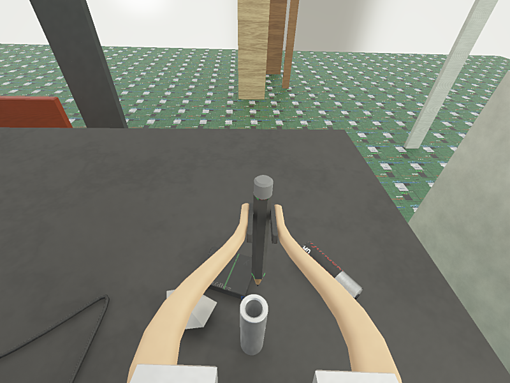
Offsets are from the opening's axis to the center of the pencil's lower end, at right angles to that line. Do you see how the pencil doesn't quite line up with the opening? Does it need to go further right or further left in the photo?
It needs to go further left.
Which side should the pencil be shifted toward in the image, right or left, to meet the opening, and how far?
Left, 1 mm
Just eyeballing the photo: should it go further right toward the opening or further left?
It should go further left.
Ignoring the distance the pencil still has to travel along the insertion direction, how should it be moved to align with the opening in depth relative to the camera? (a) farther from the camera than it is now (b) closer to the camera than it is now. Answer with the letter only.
b
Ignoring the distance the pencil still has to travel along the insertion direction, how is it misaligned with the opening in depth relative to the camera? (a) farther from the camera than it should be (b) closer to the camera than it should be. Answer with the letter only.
a
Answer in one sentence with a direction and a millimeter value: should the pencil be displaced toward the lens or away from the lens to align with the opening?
It should be displaced 5 mm toward the lens.
